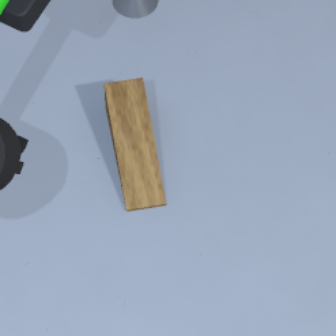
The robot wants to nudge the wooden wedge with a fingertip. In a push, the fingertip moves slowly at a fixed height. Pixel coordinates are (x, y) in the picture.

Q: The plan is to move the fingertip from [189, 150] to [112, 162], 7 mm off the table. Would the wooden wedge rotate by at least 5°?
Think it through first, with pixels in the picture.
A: In the picture, it goes mostly left.
The center of mass is at [131, 133].
The push's line passes below the center of mass.
Pushing left, below the center of mass, turns it clockwise.
Answer: Yes
